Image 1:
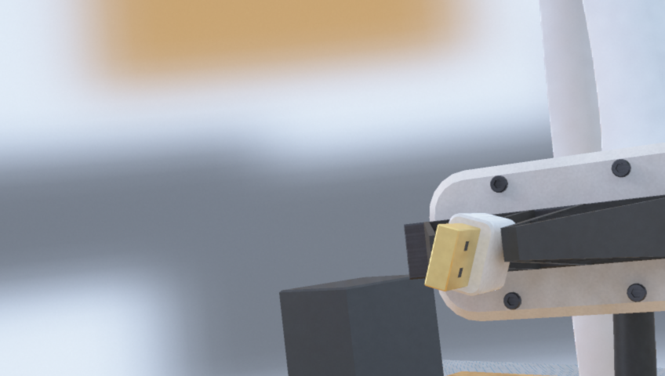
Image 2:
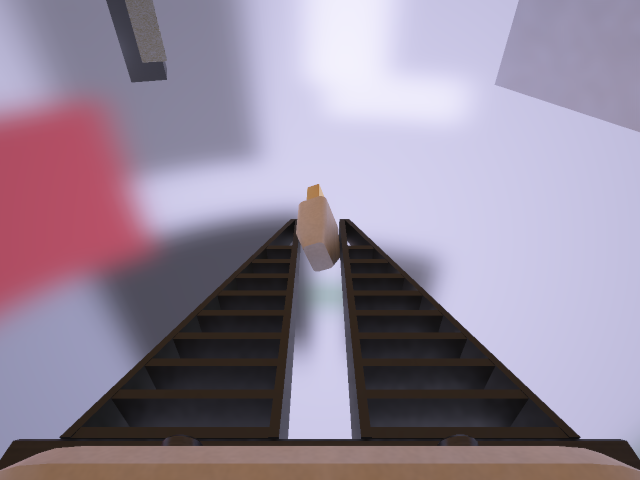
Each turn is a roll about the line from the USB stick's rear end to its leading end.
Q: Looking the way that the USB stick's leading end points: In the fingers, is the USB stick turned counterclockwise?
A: yes
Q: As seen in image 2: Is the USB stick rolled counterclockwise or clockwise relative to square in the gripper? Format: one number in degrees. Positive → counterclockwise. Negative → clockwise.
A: 20
